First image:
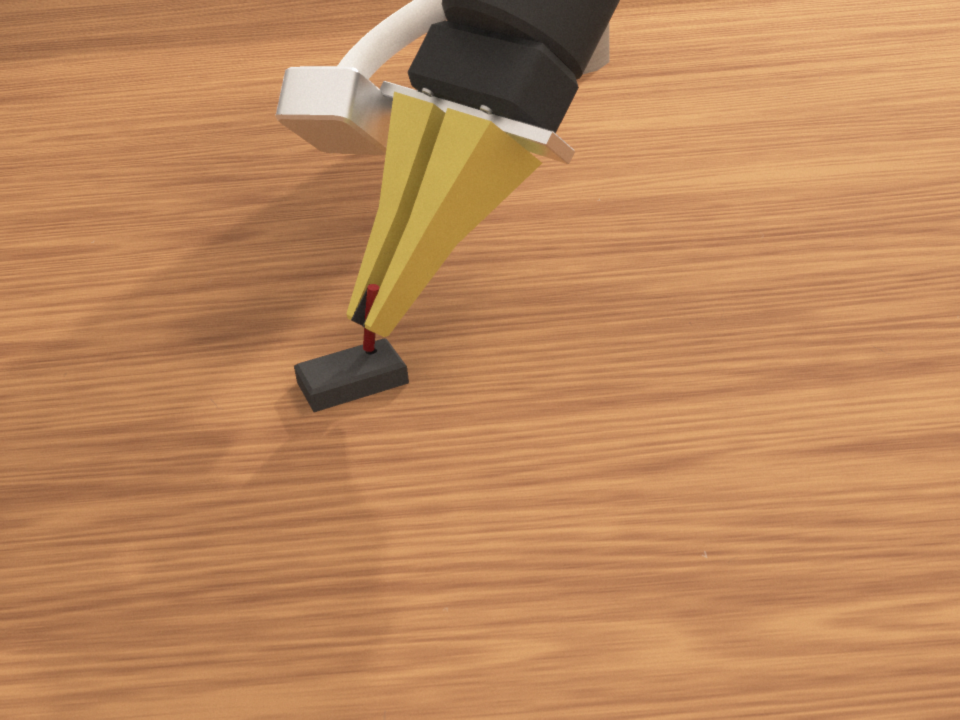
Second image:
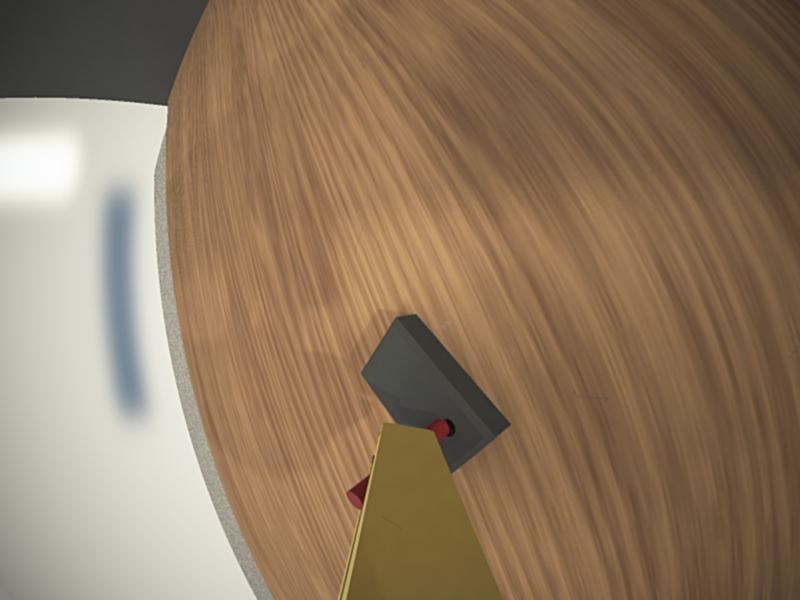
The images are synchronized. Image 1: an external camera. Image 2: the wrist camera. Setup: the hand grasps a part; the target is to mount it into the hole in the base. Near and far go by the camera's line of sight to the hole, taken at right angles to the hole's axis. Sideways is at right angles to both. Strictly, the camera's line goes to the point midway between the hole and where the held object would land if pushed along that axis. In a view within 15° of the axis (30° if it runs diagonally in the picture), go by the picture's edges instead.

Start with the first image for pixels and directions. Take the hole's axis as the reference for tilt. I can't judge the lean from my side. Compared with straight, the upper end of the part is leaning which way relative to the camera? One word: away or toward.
toward
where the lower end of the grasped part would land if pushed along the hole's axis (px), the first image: (369, 351)
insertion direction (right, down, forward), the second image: [0.68, -0.07, 0.73]
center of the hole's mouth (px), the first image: (371, 351)
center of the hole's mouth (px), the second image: (447, 427)
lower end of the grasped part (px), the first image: (368, 348)
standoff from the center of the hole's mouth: 1.7 mm
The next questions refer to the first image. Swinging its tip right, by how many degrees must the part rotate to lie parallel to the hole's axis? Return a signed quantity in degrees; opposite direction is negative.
11
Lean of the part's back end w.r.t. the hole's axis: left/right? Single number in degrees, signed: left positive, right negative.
-11
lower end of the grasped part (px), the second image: (441, 426)
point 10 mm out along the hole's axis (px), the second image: (421, 441)
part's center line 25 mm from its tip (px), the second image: (371, 487)
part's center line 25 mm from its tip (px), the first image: (372, 297)
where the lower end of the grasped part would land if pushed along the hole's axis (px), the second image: (445, 424)
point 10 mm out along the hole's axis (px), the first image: (368, 330)
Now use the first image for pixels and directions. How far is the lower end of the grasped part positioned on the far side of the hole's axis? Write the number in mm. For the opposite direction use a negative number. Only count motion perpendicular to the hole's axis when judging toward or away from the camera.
-0.2
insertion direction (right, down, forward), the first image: [0.07, 0.83, 0.55]
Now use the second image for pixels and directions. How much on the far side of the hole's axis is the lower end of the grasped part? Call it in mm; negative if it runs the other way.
0.2
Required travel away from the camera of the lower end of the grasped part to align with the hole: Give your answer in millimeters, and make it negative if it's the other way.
-0.2
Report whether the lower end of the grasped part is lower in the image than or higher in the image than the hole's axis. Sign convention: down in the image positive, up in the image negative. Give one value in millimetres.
-0.9
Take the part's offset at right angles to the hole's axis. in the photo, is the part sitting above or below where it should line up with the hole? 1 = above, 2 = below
1
